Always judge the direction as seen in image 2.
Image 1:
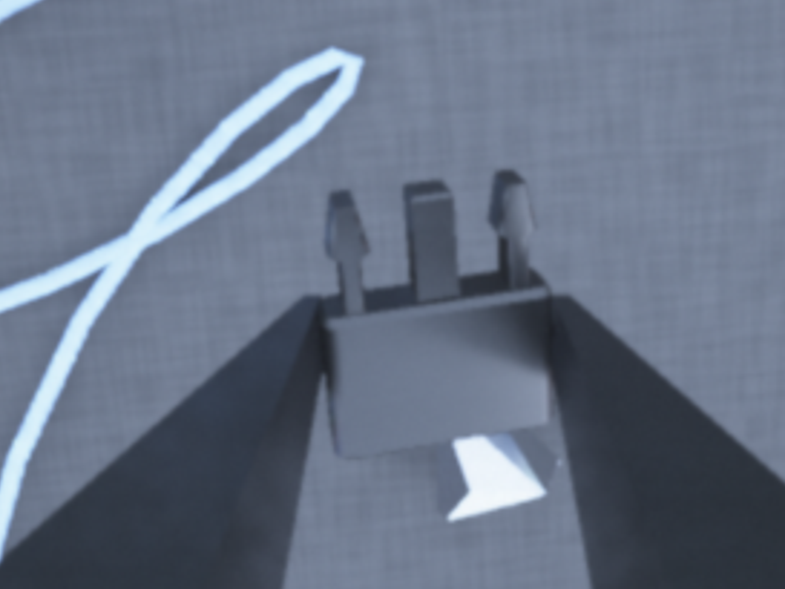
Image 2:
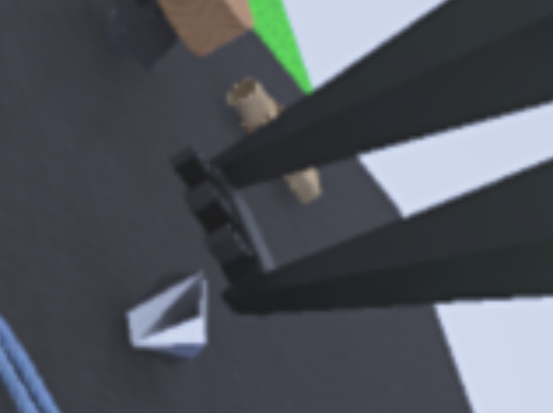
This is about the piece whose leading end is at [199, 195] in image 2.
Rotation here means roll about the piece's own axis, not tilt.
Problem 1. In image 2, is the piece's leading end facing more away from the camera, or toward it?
Toward

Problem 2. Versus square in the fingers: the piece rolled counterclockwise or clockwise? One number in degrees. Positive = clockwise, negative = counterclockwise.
-12

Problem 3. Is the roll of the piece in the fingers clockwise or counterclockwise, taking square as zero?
Counterclockwise
